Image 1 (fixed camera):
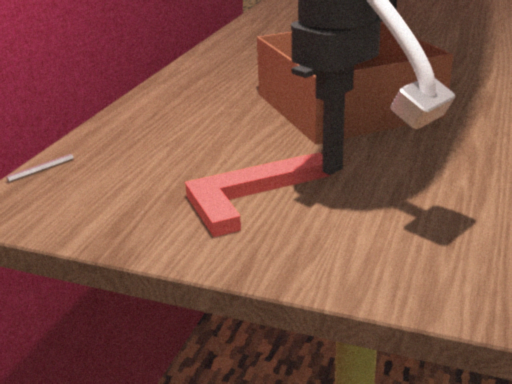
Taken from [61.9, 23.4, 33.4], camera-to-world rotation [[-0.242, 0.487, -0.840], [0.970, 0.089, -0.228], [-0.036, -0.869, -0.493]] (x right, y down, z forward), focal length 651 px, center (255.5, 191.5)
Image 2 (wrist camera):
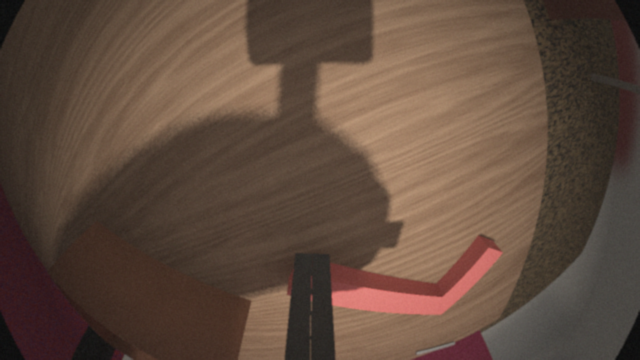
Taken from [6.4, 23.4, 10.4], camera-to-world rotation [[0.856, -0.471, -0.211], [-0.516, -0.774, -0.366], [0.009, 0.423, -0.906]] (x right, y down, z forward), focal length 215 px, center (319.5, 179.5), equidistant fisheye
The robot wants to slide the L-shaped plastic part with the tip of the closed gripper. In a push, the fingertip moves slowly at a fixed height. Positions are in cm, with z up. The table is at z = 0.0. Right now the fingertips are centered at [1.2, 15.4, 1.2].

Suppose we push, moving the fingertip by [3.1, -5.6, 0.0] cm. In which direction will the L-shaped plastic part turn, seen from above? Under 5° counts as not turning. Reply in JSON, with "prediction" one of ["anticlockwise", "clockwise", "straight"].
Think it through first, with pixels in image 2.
The push goes from [312, 258] to [390, 285].
In image 2, it goes mostly right.
The center of mass is at [412, 288]. Projected to the push's height, it's at [413, 292].
The push's line passes through the center of mass.
Pushing right, through the center of mass, slides it with almost no turn.
Answer: {"prediction": "straight"}

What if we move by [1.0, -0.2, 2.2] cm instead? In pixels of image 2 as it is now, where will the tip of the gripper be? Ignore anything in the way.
[330, 283]

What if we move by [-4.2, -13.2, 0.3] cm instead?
[346, 343]
